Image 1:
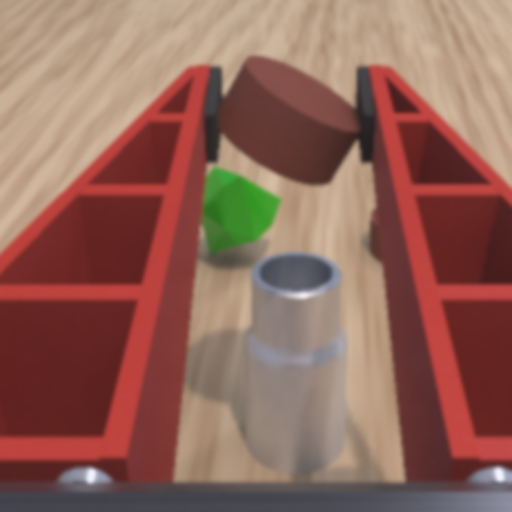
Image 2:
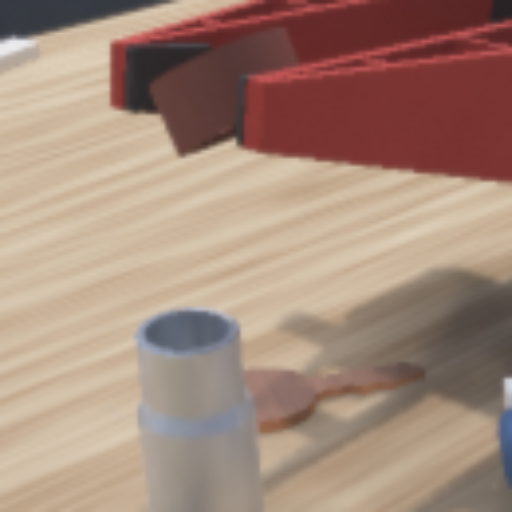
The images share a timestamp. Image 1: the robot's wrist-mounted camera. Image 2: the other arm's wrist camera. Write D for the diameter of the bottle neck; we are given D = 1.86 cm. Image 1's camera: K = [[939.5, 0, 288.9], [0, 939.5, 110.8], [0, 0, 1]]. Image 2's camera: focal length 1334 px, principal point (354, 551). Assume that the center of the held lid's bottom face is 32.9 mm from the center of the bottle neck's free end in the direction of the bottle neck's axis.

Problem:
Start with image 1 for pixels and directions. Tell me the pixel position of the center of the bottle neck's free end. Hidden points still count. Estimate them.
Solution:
(296, 272)

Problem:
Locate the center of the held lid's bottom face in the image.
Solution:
(273, 146)

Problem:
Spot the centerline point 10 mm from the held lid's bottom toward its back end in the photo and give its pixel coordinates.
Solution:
(300, 100)

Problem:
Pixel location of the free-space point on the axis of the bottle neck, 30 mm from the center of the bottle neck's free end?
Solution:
(296, 135)

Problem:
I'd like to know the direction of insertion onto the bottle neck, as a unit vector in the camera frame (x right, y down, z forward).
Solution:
[0.00, 0.94, 0.33]

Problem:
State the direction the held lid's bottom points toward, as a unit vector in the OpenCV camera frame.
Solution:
[-0.49, 0.83, 0.29]

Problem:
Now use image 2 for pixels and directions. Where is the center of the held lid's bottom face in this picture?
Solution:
(245, 128)

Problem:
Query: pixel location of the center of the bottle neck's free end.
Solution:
(187, 329)

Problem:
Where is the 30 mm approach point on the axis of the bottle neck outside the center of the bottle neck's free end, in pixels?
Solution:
(168, 162)

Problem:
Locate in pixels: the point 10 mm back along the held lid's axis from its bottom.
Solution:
(221, 69)

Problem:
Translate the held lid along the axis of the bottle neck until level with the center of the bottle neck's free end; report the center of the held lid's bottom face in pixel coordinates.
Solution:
(259, 310)

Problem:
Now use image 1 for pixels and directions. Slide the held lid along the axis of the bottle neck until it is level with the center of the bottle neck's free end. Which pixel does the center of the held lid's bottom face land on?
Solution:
(274, 307)

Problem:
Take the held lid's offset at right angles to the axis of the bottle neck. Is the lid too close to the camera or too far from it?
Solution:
Too close

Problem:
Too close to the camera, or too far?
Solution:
Too close.

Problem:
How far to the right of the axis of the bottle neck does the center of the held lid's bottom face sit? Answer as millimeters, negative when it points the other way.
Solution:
-4
